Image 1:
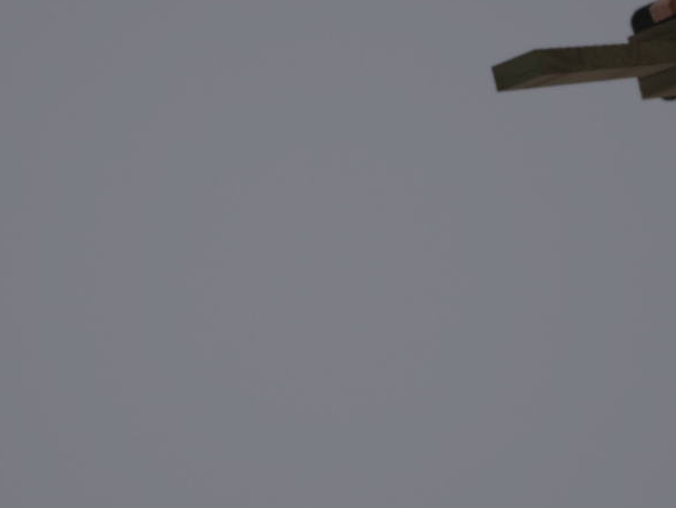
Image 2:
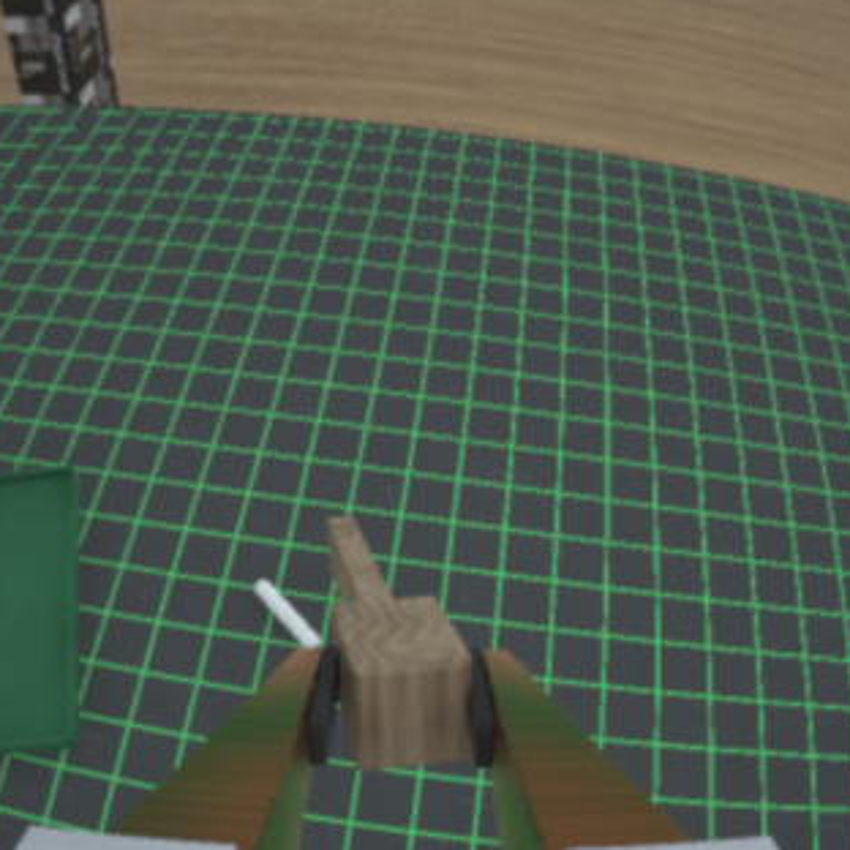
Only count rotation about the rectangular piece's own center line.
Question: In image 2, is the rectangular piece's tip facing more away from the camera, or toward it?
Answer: Away
